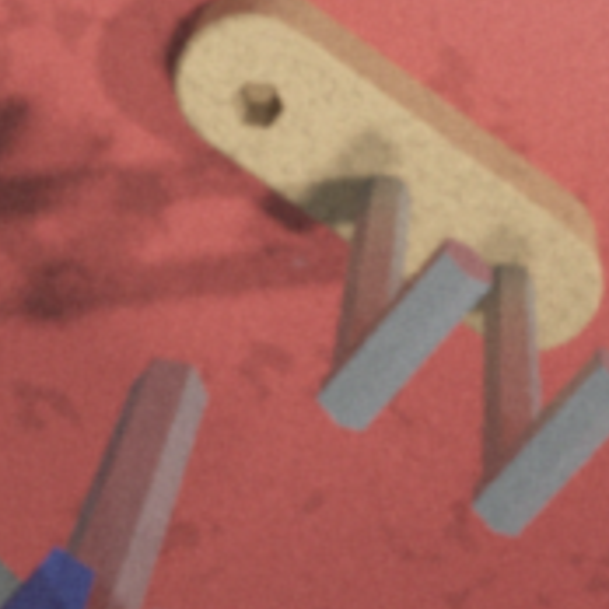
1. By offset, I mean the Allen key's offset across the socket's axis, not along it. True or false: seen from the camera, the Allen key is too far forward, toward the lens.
True

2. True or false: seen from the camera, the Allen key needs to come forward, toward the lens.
False
